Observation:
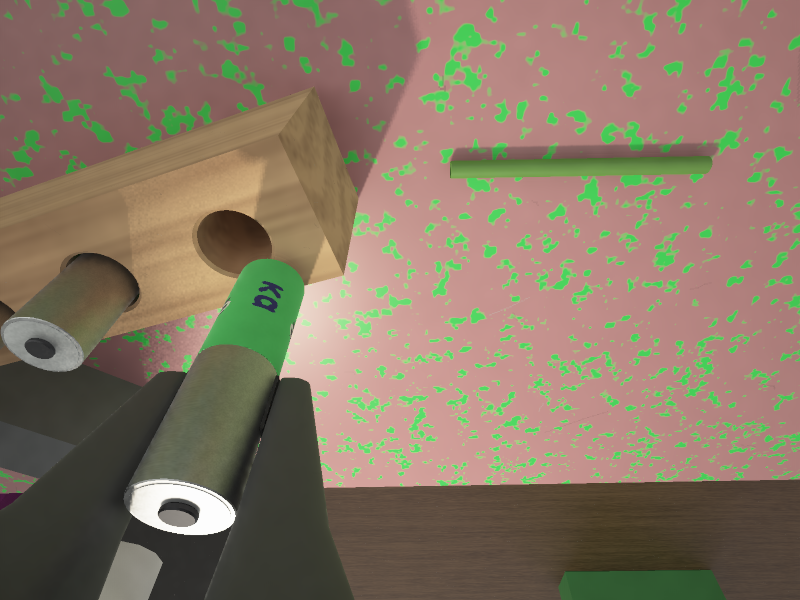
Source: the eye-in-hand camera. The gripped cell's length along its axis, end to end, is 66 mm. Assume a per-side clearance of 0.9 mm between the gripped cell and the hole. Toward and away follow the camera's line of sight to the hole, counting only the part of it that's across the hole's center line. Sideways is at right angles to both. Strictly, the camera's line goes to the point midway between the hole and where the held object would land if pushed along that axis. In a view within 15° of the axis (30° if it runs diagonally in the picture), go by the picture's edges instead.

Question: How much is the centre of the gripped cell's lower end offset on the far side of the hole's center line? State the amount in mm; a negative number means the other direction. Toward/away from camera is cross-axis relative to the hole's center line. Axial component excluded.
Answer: 5.1
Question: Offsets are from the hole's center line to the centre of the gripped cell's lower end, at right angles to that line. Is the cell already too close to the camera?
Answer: No
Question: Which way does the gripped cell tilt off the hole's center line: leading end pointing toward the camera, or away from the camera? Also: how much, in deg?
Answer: 0°
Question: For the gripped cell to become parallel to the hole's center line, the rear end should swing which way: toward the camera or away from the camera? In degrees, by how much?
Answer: 0°
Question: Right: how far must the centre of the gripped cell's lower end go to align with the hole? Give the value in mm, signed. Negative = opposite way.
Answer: -13.9
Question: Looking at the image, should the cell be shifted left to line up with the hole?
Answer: Yes
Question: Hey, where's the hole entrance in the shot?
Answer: (233, 245)
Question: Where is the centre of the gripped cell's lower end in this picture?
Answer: (272, 285)
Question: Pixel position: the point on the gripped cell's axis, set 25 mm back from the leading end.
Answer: (247, 345)
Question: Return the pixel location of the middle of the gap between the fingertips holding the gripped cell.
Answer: (236, 381)
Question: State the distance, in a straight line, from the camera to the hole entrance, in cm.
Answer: 12.9 cm
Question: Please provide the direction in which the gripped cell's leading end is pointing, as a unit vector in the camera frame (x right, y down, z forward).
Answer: [0.01, -0.61, 0.80]
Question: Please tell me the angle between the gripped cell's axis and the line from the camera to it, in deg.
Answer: 39
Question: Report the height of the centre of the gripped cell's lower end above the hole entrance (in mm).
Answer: 2.3
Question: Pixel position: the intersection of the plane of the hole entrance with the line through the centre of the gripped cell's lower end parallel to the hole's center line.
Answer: (274, 280)
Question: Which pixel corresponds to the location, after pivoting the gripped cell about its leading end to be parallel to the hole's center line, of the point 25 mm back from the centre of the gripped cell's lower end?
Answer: (247, 345)
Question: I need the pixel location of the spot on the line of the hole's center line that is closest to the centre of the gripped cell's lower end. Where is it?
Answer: (231, 249)
